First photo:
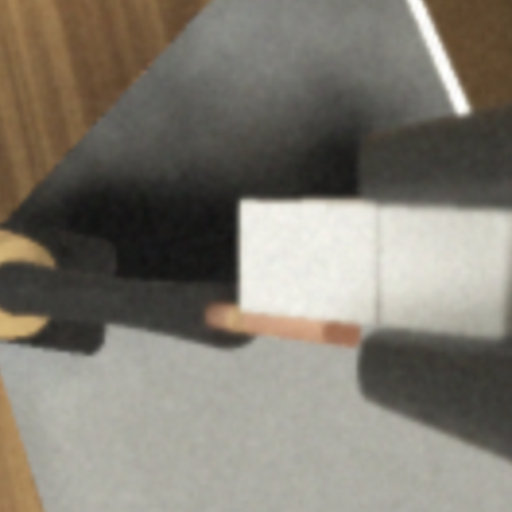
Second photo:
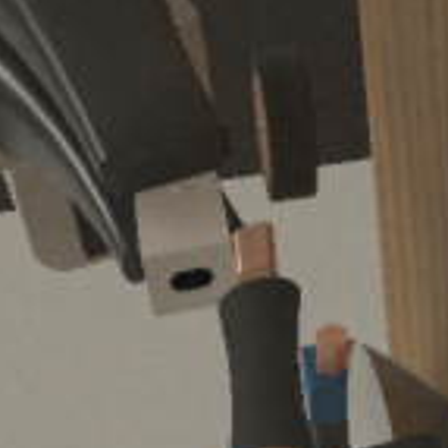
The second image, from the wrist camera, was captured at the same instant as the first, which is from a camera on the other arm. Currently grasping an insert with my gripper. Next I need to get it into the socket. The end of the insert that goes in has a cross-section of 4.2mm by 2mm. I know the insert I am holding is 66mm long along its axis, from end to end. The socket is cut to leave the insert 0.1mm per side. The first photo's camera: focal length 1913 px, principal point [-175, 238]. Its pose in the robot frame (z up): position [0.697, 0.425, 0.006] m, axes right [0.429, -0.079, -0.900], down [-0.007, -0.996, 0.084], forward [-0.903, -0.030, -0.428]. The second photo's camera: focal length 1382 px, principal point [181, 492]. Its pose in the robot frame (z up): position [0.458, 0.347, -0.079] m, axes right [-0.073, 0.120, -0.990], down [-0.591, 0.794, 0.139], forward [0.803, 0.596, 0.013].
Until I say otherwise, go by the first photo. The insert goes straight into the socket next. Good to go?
Not yet. Swing the insert's tail end 4.8 degrees further from the camera, pivoting on its tip. Turn it 10.2 degrees clockwise, as seen from its tail end. Move the insert 5.3 mm toward the top of the picture and 7.8 mm nearer to the camera. Then slide it straight in.
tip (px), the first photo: [342, 333]
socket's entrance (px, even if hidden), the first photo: [296, 253]
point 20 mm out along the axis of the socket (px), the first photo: [131, 243]
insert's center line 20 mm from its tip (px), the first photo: [163, 308]
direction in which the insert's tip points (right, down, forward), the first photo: [0.50, 0.06, -0.86]
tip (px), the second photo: [253, 232]
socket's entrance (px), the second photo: [191, 279]
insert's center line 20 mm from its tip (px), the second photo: [262, 346]
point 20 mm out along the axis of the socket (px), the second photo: [209, 386]
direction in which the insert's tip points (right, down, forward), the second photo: [0.00, -0.66, 0.75]
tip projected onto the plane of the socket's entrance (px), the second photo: [249, 215]
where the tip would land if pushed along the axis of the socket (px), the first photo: [375, 336]
